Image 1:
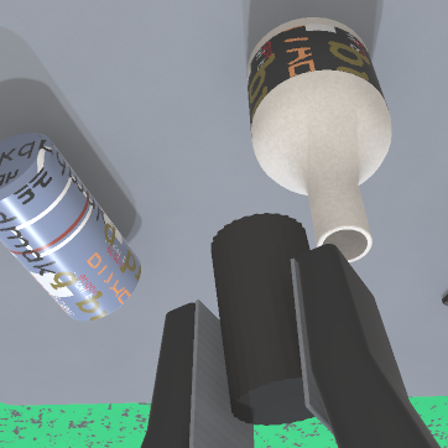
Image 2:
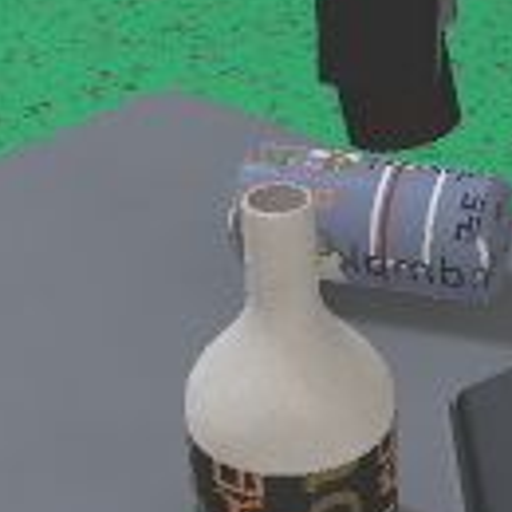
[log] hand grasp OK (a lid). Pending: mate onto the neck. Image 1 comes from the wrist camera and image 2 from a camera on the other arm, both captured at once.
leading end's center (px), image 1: (258, 242)
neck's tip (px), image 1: (344, 245)
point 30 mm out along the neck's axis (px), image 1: (370, 369)
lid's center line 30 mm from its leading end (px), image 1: (286, 394)
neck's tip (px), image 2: (277, 198)
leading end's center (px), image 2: (404, 126)
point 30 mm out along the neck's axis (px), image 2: (267, 24)
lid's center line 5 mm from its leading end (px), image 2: (398, 99)
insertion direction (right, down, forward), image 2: [0.05, 0.90, 0.44]
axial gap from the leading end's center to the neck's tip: 9 mm
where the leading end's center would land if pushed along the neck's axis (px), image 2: (405, 174)
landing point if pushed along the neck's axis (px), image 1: (256, 210)
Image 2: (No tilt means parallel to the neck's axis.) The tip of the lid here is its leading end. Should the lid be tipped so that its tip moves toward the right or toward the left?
Its tip should move toward the left.
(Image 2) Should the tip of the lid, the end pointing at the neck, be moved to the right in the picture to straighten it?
No
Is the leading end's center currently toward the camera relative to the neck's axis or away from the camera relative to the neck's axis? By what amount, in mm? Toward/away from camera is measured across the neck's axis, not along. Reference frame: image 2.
away, 7 mm
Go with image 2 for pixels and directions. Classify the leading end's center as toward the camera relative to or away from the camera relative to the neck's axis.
away
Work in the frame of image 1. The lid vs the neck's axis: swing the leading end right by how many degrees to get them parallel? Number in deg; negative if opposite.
4
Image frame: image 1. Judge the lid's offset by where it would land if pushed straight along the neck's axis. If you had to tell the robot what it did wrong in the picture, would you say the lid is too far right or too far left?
I'd say it's too far left.
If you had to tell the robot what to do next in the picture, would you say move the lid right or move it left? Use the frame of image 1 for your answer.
I'd say move it right.
